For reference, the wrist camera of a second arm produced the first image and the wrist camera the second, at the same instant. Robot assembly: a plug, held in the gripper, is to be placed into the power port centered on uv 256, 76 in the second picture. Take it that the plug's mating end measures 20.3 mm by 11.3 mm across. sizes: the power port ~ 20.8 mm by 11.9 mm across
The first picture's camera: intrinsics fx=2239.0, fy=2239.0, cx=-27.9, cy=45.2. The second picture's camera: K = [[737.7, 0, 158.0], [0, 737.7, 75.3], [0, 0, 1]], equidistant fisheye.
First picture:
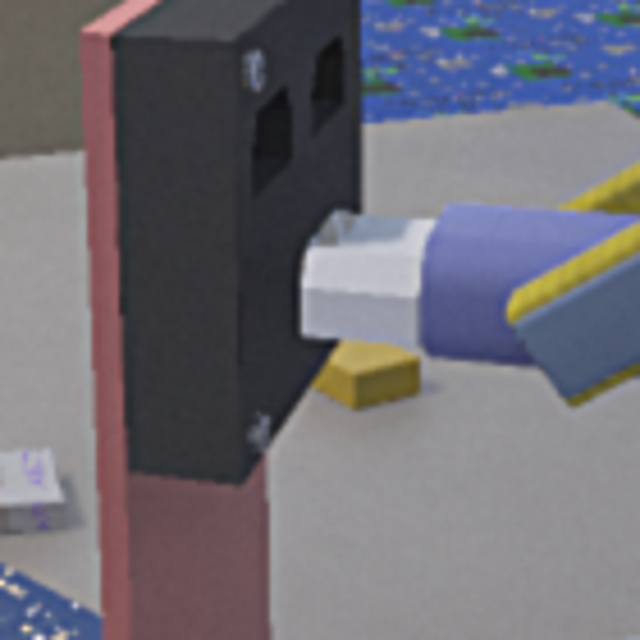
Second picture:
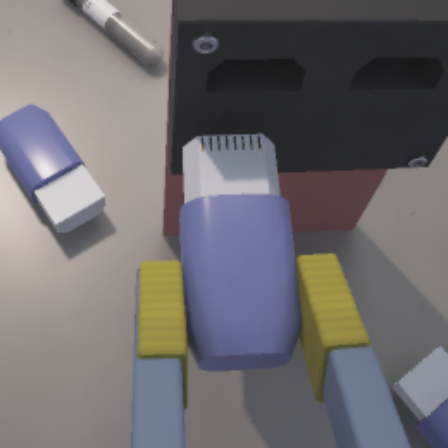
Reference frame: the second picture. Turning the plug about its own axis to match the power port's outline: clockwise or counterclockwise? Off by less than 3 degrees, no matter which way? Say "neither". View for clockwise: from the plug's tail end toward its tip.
neither
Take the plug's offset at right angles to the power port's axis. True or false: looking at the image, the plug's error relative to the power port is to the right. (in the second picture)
False
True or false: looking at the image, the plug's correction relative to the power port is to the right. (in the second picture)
True
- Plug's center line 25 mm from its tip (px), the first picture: (507, 284)
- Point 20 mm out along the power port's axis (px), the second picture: (266, 158)
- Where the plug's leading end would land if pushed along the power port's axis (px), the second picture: (226, 118)
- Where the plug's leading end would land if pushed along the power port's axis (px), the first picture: (264, 264)
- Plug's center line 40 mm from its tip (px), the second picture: (241, 320)
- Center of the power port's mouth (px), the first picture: (272, 138)
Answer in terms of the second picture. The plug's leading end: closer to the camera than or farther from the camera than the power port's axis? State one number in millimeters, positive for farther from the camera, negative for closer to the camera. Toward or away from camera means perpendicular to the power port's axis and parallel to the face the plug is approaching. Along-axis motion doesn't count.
15.4
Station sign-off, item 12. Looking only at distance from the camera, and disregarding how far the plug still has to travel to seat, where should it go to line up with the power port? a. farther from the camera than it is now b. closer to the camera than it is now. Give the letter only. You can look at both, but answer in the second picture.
b
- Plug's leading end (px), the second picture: (228, 147)
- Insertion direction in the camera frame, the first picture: [-0.92, -0.05, 0.39]
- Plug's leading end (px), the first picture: (320, 268)
